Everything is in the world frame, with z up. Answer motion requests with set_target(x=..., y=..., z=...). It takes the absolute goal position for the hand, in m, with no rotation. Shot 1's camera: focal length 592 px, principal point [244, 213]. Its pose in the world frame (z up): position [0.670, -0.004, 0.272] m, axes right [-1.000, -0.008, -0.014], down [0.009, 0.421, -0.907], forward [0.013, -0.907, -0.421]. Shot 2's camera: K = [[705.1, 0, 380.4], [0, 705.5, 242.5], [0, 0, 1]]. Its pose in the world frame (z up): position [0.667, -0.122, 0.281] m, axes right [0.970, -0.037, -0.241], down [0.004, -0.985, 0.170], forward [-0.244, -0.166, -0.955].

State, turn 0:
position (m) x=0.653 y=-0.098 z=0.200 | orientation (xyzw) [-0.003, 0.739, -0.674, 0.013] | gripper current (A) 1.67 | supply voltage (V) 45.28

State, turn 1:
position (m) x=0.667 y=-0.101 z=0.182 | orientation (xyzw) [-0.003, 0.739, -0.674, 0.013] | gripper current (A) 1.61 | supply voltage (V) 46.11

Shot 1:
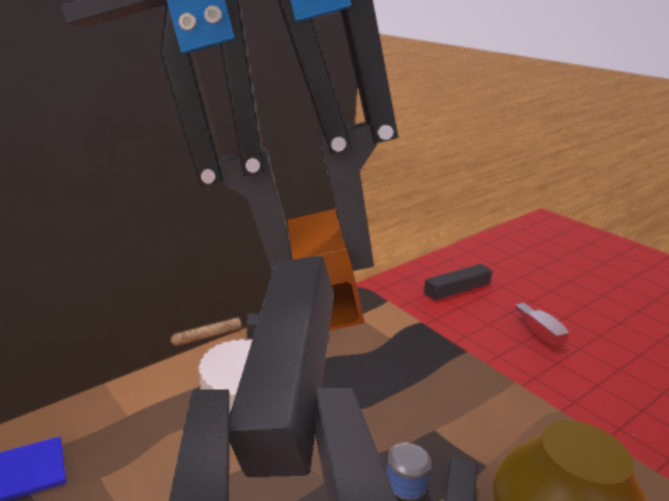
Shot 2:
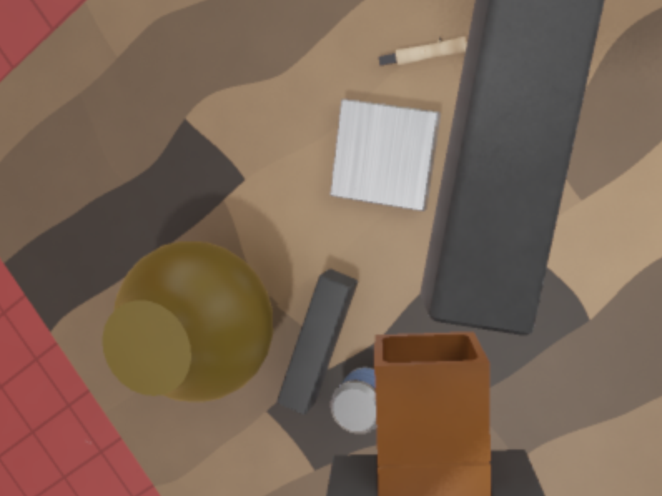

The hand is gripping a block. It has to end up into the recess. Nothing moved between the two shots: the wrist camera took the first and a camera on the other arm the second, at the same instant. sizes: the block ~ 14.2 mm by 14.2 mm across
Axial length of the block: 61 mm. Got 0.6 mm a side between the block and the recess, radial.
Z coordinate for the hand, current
0.182

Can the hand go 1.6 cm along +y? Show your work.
Now at x=0.667 y=-0.101 z=0.182
Move by x=0.000 y=0.016 z=0.000
x: 0.667 + 0.000 = 0.667
y: -0.101 + 0.016 = -0.085
z: 0.182 + 0.000 = 0.182
=> set_target(x=0.667, y=-0.085, z=0.182)
